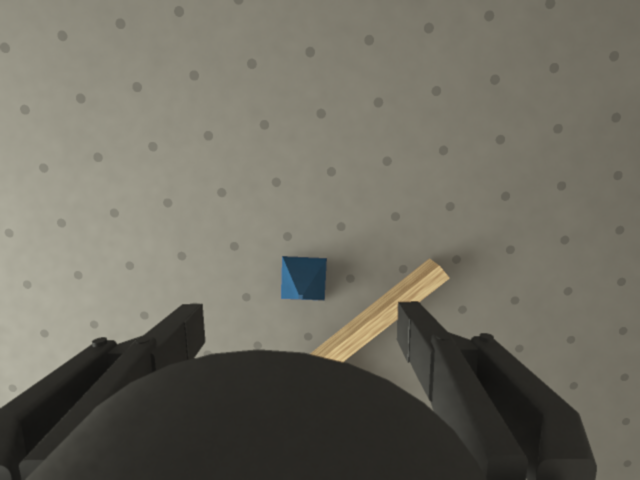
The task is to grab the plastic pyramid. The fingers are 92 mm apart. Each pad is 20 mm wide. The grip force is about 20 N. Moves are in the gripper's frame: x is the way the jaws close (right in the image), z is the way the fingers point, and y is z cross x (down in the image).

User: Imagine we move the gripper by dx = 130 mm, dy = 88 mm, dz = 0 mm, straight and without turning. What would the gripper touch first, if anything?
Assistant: Nothing
